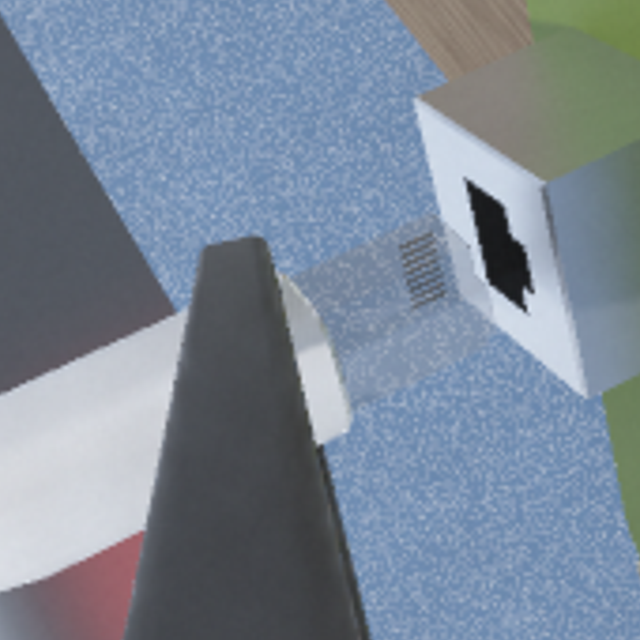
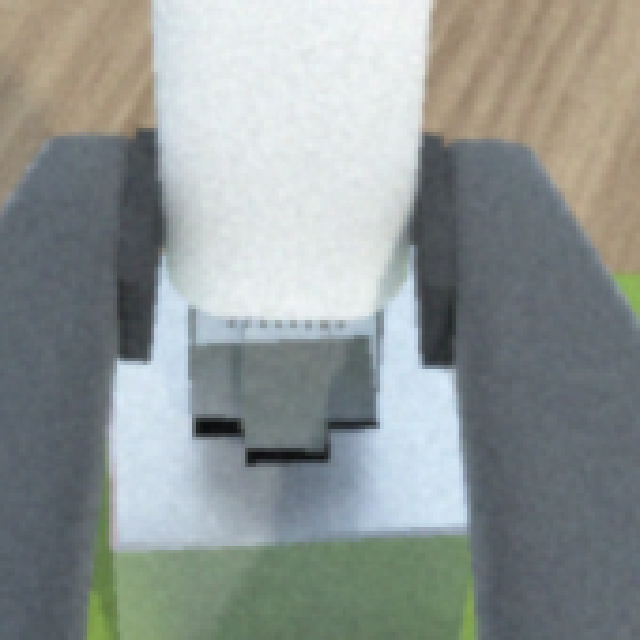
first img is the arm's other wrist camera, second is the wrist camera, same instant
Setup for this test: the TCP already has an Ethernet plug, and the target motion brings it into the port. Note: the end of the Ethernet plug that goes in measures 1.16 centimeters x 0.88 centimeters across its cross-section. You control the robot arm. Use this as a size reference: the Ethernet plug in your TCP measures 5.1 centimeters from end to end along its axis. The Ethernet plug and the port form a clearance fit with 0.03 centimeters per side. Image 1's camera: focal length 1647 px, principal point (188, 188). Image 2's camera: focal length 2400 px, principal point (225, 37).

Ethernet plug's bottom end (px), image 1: (462, 278)
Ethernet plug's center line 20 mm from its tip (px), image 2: (288, 185)
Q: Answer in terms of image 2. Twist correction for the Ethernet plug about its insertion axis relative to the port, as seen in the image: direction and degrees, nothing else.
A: counterclockwise 5°
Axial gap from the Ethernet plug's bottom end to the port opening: 5 mm
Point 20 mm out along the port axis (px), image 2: (285, 209)
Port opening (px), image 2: (282, 386)
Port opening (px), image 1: (496, 245)
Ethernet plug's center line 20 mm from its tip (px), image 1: (265, 371)
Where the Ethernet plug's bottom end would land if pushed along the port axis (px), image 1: (508, 255)
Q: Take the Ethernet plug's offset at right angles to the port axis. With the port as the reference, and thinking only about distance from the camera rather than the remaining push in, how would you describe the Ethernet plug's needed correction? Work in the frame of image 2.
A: Further from the camera
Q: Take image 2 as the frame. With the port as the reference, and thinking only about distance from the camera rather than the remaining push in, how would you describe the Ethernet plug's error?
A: Closer to the camera than the target
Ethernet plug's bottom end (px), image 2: (285, 375)
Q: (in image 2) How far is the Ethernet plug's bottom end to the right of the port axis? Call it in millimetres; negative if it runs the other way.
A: 0
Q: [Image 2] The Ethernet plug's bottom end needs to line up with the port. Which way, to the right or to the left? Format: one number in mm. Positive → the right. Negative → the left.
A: 0
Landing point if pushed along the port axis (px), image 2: (284, 415)
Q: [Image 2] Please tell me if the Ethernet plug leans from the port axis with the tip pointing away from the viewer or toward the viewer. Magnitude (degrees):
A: 1° toward
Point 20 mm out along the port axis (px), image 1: (305, 337)
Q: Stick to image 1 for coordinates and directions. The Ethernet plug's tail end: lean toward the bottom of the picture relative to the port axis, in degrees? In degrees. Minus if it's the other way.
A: -1
